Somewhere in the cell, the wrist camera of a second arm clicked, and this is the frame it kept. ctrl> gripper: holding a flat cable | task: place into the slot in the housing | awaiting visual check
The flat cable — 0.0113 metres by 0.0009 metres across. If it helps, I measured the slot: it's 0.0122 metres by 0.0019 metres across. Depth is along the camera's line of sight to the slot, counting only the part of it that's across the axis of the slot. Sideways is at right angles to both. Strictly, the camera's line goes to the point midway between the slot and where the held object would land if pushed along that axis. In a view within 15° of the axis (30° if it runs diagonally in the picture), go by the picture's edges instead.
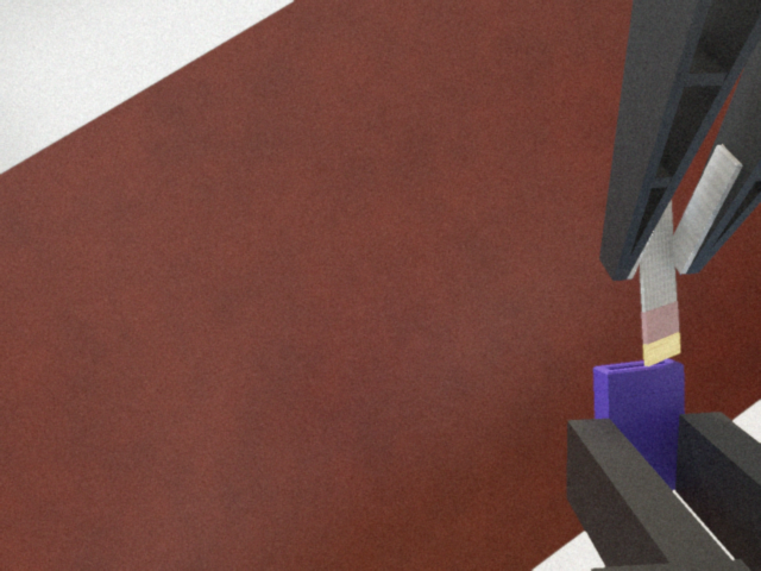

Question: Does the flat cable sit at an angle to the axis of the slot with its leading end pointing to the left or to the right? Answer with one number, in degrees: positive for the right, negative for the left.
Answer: 2
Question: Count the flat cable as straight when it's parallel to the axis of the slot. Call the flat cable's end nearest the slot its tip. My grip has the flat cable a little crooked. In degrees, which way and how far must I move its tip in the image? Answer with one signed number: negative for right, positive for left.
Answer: 2°
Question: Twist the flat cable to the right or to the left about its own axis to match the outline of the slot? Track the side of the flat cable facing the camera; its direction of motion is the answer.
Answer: Left
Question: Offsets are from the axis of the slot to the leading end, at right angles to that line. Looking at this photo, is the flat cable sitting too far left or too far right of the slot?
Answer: It's sitting too far right.
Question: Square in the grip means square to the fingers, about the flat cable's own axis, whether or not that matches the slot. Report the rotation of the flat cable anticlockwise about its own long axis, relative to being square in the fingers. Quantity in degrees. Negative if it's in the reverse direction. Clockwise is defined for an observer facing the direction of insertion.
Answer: 27
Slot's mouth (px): (638, 364)
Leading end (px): (662, 358)
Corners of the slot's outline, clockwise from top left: (606, 367), (664, 360), (670, 362), (611, 369)
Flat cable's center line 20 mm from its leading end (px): (656, 252)
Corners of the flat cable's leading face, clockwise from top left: (644, 365), (675, 351), (680, 352), (649, 366)
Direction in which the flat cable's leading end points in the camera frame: [0.11, 0.99, 0.13]
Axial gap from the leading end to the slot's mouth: 1.2 mm
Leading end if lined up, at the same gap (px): (638, 358)
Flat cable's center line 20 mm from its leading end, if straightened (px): (660, 252)
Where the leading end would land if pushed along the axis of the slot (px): (662, 364)
